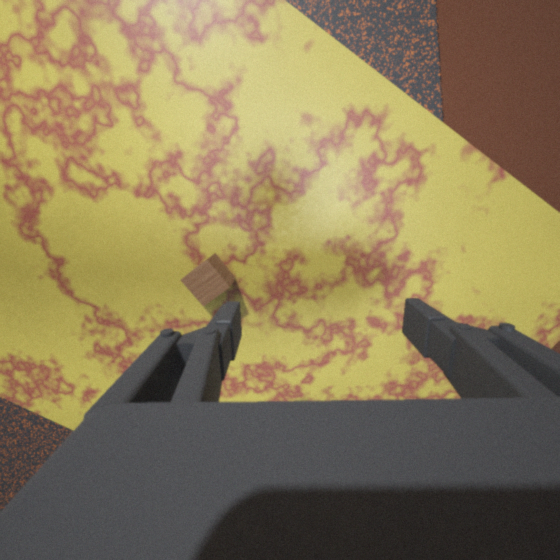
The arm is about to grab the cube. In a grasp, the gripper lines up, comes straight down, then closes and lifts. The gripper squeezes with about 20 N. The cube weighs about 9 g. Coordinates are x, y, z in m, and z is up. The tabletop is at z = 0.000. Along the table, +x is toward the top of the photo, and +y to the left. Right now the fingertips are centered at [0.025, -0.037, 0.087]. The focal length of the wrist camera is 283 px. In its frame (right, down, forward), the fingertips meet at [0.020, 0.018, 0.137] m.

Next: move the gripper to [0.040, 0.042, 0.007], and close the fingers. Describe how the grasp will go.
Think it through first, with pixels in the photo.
Open fingertips: [149, 255] and [253, 252]
Their height above the table: 0.007 m
Way in: clear.
The fingers overlap it by 0.018 m from their tips.
They meet a corner or a slope.
That's too steep for friction to hold.
Answer: It slips out as the fingers close.

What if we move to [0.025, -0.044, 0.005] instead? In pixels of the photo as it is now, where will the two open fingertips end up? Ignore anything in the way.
[265, 274] and [367, 272]

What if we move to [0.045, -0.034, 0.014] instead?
[250, 251] and [359, 248]

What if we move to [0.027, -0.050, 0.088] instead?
[266, 317] and [430, 314]

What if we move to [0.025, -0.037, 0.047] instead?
[250, 292] and [376, 289]
